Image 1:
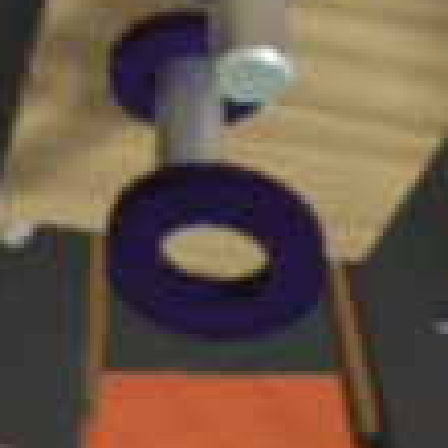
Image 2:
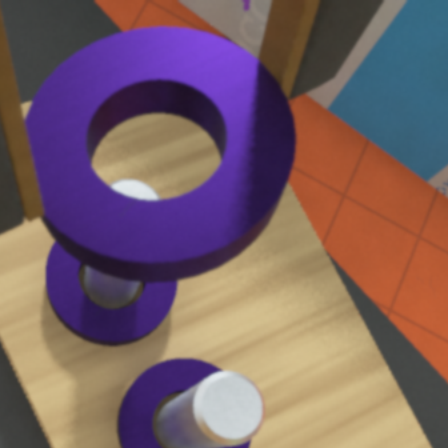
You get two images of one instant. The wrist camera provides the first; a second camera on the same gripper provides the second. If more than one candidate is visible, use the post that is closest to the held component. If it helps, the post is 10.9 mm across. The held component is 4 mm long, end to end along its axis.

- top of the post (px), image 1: (251, 81)
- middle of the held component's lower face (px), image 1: (214, 239)
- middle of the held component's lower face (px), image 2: (155, 168)
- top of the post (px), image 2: (131, 209)
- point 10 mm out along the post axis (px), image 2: (143, 167)
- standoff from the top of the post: 20 mm
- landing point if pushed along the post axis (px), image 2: (128, 254)
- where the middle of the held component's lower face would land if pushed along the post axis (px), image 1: (212, 104)

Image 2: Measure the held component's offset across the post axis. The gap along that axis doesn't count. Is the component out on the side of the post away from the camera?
No

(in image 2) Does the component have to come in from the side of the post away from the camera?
No

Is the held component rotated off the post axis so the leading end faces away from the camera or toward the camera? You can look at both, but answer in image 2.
toward

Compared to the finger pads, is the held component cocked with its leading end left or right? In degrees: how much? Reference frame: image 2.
right, 7 deg
